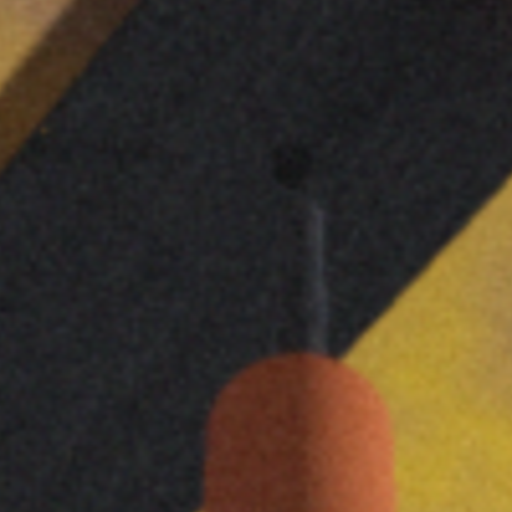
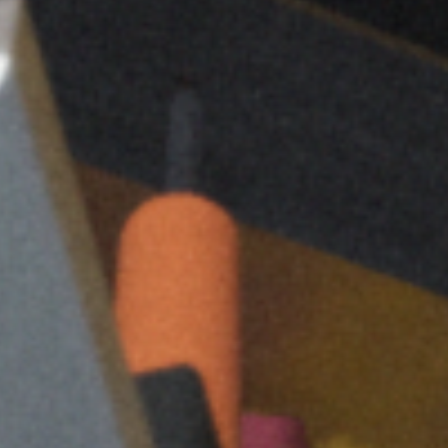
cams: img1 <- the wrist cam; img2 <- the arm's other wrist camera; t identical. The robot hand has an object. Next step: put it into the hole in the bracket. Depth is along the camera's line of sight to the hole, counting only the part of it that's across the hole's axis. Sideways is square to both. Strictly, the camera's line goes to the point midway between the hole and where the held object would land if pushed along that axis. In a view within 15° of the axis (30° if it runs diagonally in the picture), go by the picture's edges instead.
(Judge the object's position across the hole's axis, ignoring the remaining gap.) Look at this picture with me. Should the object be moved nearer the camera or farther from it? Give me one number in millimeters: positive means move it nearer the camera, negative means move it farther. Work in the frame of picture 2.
-1.2 mm
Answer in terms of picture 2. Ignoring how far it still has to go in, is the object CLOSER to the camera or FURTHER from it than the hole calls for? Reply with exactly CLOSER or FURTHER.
CLOSER
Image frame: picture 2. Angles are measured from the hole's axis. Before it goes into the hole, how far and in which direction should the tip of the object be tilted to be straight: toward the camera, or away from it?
10° toward the camera
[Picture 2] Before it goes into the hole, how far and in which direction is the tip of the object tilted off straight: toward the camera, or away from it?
10° away from the camera
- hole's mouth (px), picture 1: (290, 165)
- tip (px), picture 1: (299, 193)
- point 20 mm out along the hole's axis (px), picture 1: (221, 309)
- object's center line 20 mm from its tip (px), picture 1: (299, 354)
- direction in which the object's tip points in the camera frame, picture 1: [0.02, -0.52, 0.85]
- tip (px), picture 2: (186, 90)
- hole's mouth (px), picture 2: (188, 76)
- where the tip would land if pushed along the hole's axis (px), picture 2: (186, 65)
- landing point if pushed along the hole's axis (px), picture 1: (311, 167)
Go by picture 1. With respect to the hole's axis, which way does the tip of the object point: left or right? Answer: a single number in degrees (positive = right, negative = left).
-10
